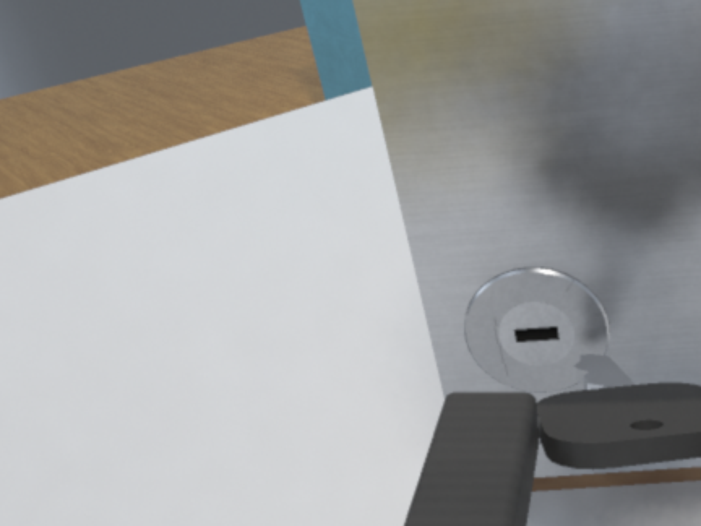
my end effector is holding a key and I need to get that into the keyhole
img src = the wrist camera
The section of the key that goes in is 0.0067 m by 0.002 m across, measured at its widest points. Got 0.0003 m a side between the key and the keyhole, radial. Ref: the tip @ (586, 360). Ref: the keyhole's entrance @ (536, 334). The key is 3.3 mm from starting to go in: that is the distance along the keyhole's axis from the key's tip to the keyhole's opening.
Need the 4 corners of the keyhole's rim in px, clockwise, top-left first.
(513, 329), (557, 325), (559, 339), (516, 342)

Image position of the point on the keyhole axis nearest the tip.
(534, 345)

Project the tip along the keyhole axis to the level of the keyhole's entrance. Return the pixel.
(587, 349)

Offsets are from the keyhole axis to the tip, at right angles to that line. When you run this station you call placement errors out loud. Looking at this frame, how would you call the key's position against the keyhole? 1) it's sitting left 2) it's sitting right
2

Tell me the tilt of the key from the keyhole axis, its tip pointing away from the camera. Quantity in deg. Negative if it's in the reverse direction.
24

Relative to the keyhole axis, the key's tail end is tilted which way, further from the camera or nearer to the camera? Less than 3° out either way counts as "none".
Nearer

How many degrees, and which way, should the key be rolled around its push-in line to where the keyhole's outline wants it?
5° counterclockwise.

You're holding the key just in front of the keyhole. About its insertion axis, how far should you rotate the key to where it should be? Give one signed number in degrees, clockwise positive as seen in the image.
-5°

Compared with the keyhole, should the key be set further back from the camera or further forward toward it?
Further forward

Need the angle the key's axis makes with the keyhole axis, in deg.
25
